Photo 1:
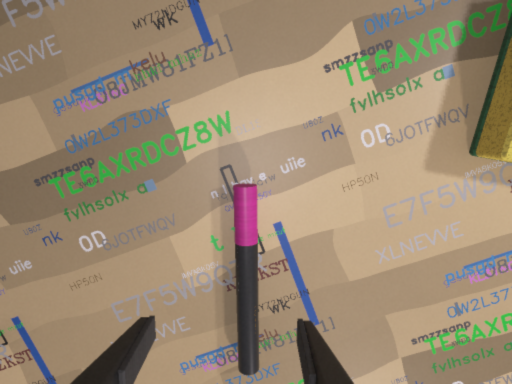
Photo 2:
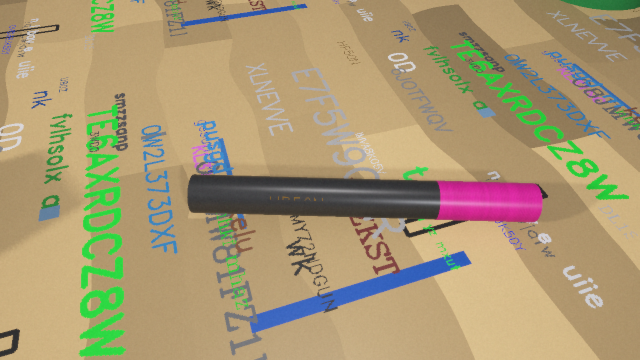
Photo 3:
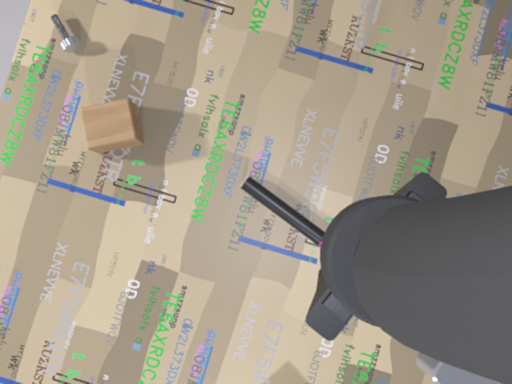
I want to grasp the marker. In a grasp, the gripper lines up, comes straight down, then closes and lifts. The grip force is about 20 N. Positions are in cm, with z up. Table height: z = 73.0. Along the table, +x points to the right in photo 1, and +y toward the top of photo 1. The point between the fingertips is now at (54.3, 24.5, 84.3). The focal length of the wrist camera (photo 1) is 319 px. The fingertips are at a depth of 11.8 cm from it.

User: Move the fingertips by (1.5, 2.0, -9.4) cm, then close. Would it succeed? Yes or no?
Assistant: No
